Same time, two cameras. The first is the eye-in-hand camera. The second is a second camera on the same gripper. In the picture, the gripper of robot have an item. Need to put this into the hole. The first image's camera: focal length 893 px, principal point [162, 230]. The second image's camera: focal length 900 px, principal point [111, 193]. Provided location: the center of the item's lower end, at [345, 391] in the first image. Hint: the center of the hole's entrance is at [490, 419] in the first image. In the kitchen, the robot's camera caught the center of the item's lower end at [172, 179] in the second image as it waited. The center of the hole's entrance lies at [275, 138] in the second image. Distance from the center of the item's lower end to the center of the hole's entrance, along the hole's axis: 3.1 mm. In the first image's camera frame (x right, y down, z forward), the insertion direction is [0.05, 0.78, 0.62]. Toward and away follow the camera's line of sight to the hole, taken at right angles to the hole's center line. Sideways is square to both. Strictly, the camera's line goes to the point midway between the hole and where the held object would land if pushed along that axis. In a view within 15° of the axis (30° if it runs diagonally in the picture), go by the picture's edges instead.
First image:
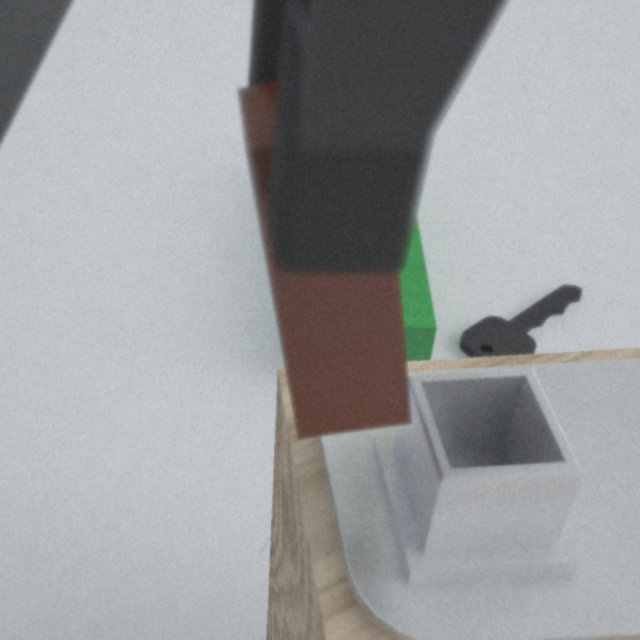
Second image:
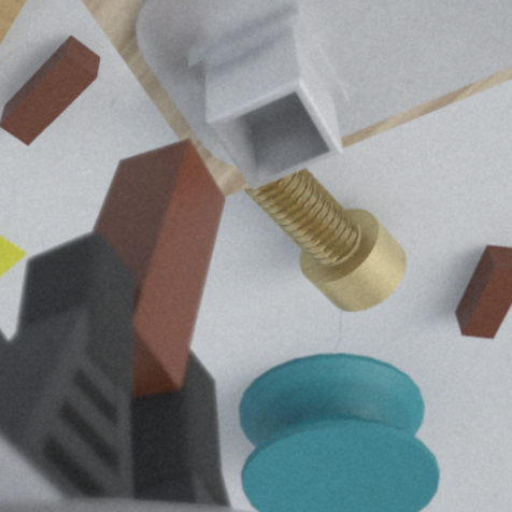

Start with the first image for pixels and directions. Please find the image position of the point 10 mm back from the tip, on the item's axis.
[336, 323]

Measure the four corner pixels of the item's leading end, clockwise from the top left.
[286, 362], [389, 346], [411, 423], [297, 439]

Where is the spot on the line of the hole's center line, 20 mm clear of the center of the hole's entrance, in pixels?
[526, 285]

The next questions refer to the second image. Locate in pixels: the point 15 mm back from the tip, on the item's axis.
[151, 247]

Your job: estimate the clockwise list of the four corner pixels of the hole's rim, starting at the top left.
[218, 125], [295, 90], [331, 151], [256, 182]

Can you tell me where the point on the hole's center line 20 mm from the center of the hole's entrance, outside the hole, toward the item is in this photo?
[284, 229]

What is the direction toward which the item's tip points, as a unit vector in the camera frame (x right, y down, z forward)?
[0.25, -0.64, 0.73]

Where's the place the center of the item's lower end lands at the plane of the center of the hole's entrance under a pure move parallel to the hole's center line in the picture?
[173, 166]

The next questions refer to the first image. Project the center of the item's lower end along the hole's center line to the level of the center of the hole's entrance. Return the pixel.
[343, 409]

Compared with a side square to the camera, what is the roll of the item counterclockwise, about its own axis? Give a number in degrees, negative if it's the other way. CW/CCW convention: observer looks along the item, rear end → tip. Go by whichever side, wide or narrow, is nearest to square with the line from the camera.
3.7

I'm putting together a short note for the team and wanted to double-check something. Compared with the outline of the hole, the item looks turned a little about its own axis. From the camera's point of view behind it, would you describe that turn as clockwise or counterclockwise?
Clockwise

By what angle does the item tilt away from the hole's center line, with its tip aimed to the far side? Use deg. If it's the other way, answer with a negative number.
-0.7

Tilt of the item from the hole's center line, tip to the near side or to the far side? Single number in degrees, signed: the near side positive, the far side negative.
0.7

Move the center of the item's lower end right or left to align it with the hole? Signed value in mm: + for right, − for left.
15.6

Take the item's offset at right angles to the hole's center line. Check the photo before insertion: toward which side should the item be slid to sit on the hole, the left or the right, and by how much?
The right, 15.6 mm
